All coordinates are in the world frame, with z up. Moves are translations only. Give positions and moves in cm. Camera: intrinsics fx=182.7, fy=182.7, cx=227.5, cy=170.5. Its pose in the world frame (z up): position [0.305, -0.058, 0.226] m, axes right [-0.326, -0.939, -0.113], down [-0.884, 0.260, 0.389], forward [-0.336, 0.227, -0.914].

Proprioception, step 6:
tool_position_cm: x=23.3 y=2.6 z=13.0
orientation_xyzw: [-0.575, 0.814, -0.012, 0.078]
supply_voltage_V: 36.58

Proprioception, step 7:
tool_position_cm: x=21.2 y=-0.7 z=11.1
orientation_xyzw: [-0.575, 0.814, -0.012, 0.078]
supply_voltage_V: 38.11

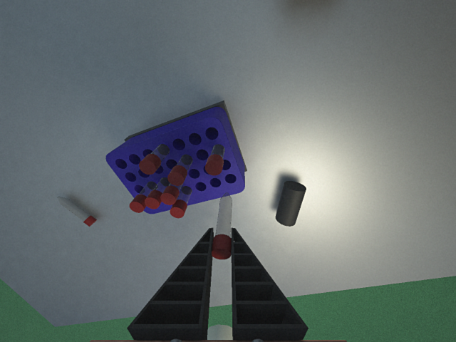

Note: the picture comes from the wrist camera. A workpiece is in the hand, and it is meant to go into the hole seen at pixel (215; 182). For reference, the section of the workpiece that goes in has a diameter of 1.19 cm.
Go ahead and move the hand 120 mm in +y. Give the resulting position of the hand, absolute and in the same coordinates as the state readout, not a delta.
x=21.2 y=11.3 z=11.1
